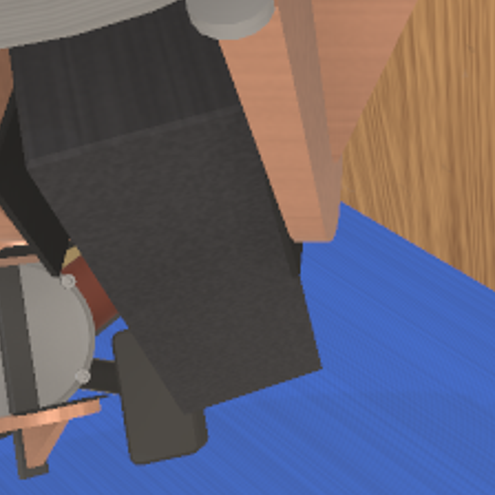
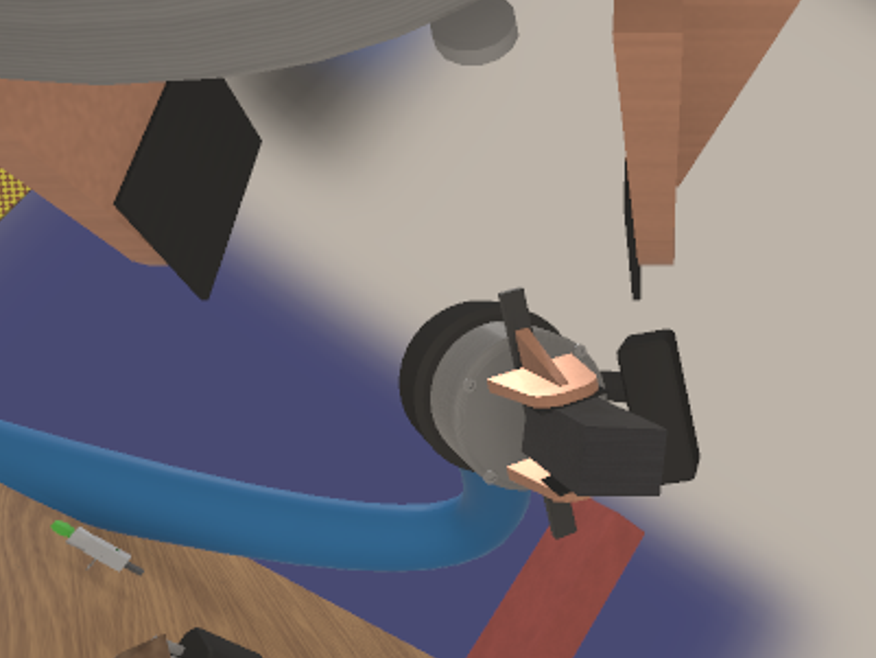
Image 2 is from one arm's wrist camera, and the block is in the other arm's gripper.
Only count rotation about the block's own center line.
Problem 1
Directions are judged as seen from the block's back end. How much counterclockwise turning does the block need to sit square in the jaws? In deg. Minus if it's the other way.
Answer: -20
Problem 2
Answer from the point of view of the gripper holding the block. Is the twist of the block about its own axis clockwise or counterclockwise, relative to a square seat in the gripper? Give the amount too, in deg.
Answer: Counterclockwise, 20 degrees
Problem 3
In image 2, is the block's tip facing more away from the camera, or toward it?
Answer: Toward
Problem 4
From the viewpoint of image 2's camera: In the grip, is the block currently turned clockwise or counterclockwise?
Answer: Clockwise
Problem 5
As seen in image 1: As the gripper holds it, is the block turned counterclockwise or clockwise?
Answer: Counterclockwise
